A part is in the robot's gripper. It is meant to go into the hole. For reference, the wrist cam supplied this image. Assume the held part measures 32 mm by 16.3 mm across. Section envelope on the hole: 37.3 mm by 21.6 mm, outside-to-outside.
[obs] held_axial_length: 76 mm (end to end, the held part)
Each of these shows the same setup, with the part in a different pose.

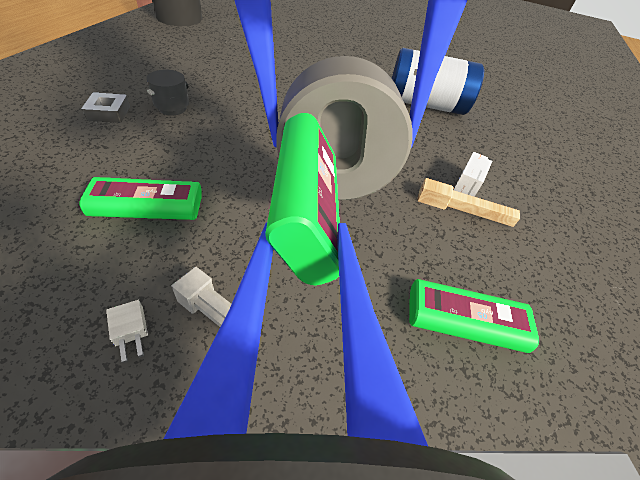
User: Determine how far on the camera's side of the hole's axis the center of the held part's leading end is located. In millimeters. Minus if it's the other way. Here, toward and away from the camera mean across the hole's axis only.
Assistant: +3
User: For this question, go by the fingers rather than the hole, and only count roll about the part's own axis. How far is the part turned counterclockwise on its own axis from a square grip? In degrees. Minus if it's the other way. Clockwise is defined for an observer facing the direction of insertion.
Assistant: +27
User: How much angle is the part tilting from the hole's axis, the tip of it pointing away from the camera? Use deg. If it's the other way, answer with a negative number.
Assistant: 0
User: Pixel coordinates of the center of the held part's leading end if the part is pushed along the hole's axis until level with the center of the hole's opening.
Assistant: (311, 133)
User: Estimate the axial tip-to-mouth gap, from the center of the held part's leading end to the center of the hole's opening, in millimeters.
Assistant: 10

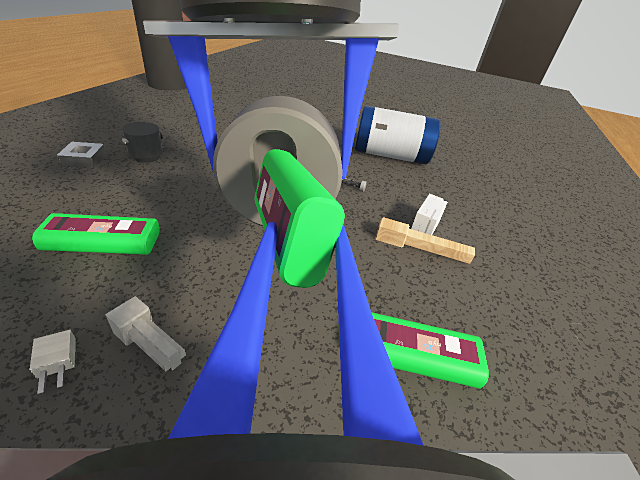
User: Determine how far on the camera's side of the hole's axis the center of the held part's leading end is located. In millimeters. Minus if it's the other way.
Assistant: -1
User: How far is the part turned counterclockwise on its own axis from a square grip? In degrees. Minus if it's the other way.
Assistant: -17
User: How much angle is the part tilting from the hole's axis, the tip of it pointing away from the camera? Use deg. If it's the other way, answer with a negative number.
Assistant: +12
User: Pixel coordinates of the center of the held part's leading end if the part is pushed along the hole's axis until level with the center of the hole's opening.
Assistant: (277, 170)
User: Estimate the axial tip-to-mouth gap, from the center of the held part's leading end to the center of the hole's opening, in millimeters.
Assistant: 14
